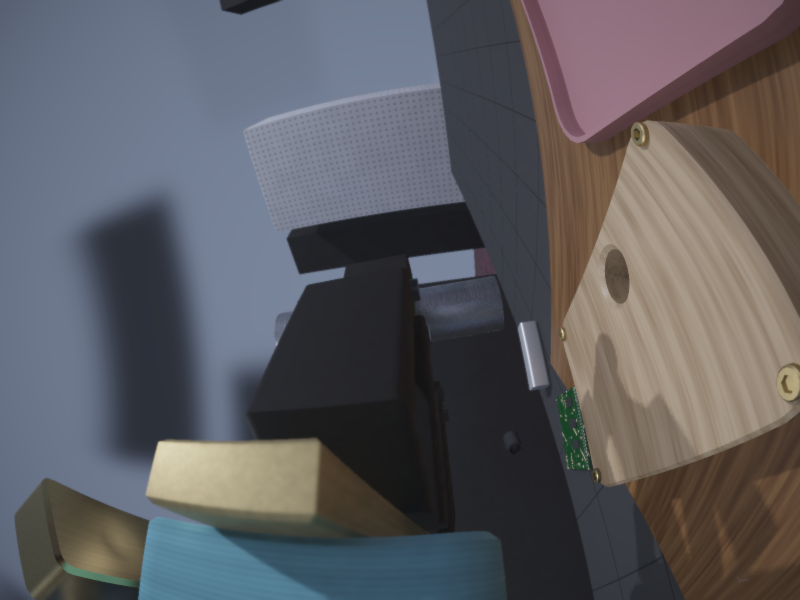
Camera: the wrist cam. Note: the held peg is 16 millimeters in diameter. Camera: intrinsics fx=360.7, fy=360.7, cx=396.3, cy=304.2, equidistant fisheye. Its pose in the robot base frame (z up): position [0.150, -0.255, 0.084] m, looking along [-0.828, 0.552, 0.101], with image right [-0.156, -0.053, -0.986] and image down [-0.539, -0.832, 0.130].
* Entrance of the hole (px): [612, 277]
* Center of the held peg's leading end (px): [498, 302]
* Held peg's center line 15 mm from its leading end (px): [447, 311]
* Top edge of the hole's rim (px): [608, 249]
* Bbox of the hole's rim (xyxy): [600, 249, 626, 304]
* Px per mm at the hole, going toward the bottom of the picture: 3.4
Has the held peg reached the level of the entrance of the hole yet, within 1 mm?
No
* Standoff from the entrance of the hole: 36.0 mm
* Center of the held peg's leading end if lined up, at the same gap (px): [499, 292]
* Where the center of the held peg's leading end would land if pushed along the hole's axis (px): [606, 287]
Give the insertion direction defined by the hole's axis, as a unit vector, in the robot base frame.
[0.00, 0.00, -1.00]
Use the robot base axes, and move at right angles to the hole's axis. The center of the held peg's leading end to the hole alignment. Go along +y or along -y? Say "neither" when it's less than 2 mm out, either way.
neither
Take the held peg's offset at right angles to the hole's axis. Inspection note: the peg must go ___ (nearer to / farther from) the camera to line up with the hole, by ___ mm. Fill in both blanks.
Nearer to, 5.4 mm
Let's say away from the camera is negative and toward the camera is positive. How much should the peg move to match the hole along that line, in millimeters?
+5.4 mm
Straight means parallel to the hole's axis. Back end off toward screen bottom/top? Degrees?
Toward screen bottom, 2°
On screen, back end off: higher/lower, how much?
Lower, 2°
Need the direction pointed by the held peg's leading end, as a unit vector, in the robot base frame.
[0.05, 0.01, -1.00]
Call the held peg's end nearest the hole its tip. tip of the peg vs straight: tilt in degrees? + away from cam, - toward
-2°
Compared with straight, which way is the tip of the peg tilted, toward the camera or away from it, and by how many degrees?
Toward the camera, 2°
